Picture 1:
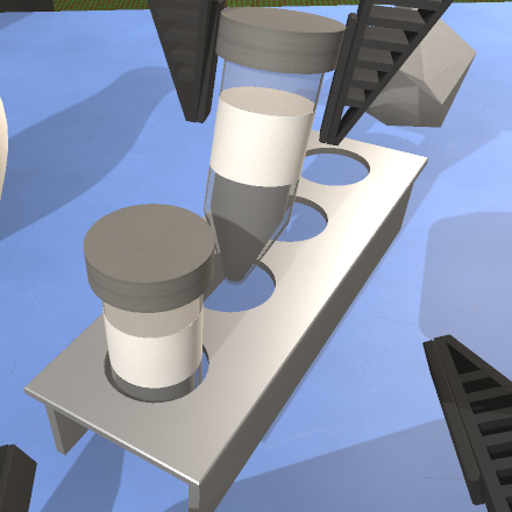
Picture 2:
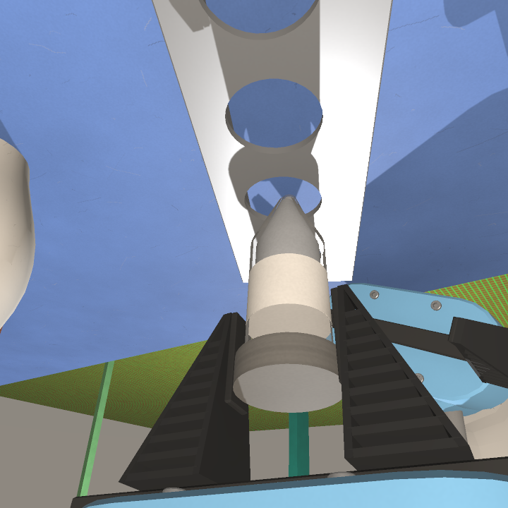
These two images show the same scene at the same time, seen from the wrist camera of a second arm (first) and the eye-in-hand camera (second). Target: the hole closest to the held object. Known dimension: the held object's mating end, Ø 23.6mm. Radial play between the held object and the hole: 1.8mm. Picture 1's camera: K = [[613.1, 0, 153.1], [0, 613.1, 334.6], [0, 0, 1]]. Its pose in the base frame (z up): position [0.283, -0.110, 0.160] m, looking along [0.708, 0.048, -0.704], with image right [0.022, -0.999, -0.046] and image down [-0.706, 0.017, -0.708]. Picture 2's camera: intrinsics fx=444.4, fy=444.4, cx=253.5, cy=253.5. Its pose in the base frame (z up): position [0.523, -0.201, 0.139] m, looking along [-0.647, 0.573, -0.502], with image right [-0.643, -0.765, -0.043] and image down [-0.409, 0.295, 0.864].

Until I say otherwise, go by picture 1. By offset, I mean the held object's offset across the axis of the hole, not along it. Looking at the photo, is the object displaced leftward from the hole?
No

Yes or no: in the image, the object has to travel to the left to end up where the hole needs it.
Yes

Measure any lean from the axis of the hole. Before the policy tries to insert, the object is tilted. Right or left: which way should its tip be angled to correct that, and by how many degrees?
Right, 6 degrees

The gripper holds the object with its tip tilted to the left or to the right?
The tip is tilted to the left.

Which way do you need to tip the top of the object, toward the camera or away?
toward

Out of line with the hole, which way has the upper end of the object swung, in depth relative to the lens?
Away from the lens
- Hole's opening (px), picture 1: (228, 280)
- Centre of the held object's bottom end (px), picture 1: (233, 279)
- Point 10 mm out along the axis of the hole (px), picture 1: (230, 253)
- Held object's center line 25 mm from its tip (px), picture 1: (248, 200)
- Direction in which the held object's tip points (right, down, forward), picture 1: [-0.08, 0.80, 0.60]
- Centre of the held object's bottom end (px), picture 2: (286, 202)
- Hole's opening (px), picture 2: (282, 201)
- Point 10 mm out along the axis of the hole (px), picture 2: (282, 225)
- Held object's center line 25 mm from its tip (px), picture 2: (287, 256)
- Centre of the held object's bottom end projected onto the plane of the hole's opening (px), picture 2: (286, 200)
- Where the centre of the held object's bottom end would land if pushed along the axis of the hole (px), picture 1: (233, 281)

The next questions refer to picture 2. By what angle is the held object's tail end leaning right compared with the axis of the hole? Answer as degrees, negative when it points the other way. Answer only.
1

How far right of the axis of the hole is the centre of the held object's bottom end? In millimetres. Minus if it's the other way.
1

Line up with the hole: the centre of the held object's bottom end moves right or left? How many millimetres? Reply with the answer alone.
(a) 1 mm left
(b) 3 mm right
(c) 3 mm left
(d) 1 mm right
a
